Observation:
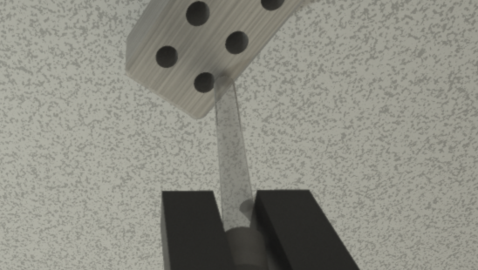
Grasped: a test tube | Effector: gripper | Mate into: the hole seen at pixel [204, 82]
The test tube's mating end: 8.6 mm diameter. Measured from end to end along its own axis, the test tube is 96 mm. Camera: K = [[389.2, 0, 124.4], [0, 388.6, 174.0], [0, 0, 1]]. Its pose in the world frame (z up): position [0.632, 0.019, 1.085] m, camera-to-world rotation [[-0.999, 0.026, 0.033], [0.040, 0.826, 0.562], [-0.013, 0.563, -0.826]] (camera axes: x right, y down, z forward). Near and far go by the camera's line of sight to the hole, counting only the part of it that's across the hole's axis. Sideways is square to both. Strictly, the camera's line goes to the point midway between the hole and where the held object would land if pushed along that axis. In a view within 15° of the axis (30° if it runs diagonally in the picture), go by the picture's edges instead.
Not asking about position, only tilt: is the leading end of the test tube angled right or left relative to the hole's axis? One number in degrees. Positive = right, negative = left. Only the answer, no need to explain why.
9

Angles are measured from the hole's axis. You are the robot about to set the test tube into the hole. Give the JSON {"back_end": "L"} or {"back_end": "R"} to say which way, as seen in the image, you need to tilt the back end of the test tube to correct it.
{"back_end": "R"}

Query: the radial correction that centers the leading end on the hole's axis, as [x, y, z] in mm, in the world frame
[7.3, 0.2, 0.0]

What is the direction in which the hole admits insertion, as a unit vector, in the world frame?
[0.00, 0.00, -1.00]

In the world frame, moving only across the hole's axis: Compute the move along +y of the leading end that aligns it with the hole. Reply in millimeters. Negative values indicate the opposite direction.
0

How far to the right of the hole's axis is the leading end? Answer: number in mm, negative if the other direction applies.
7

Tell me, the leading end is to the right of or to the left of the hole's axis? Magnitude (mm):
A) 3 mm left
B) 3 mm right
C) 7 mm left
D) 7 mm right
D

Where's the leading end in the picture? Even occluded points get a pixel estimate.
(224, 85)

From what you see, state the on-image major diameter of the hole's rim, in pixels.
23

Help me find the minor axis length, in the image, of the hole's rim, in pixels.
20

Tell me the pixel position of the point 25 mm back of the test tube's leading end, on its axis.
(227, 116)

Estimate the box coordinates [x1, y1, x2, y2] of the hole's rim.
[193, 72, 215, 92]

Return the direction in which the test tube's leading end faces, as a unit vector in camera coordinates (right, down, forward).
[0.15, -0.63, 0.77]

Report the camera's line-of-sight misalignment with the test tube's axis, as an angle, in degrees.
26

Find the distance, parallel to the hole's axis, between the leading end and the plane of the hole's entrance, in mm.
4 mm

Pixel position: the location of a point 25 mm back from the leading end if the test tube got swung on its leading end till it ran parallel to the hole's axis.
(238, 111)

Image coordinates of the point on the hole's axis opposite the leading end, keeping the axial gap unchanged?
(206, 86)

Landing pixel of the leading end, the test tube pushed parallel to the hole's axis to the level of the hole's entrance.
(222, 81)
